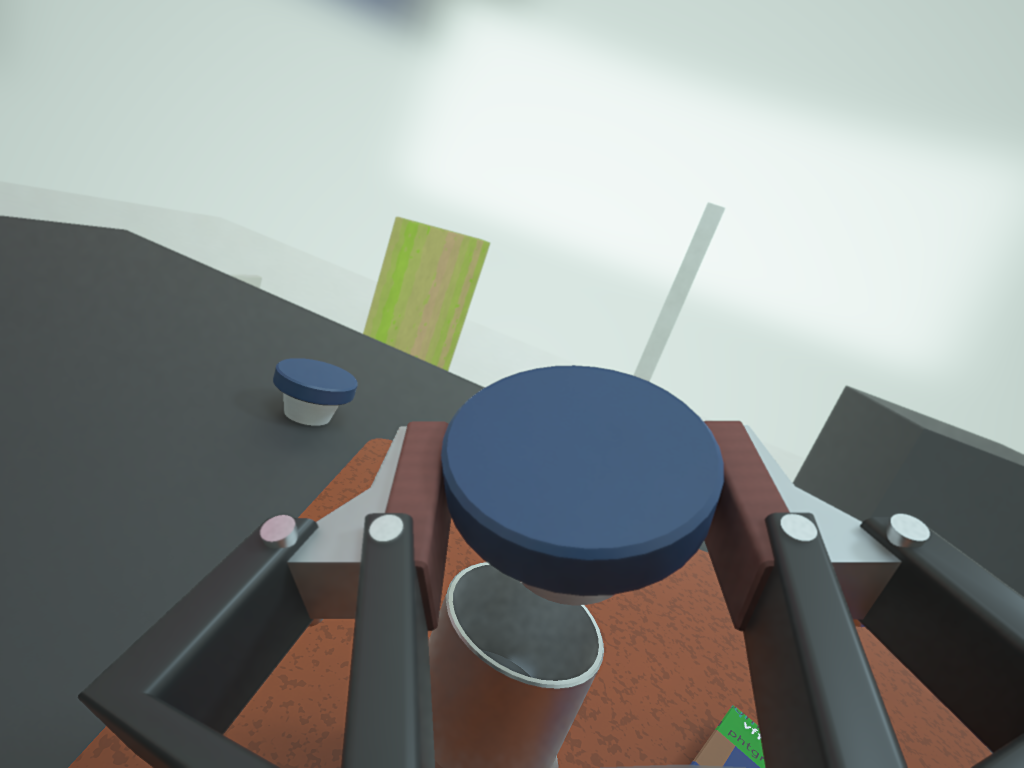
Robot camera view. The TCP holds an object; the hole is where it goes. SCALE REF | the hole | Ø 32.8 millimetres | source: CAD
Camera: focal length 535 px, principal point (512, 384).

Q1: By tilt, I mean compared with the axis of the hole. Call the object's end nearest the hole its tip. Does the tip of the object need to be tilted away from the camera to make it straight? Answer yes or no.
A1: no
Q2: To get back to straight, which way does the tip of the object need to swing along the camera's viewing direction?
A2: Toward the camera
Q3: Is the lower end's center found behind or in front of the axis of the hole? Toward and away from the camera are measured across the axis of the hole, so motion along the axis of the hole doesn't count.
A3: In front
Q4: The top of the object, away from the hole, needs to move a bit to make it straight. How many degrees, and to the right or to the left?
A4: 12° to the right
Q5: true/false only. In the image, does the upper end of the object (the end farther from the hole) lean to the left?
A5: true
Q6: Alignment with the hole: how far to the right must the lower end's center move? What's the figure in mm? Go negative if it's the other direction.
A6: -2.5
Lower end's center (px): (570, 544)
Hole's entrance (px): (526, 615)
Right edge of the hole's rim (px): (598, 652)
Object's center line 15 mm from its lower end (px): (575, 489)
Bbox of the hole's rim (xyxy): [453, 564, 598, 680]
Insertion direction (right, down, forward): [-0.33, 0.91, 0.26]
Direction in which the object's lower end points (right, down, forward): [0.01, 0.81, 0.58]
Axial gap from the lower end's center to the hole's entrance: 22.4 mm
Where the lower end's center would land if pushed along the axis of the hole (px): (531, 635)
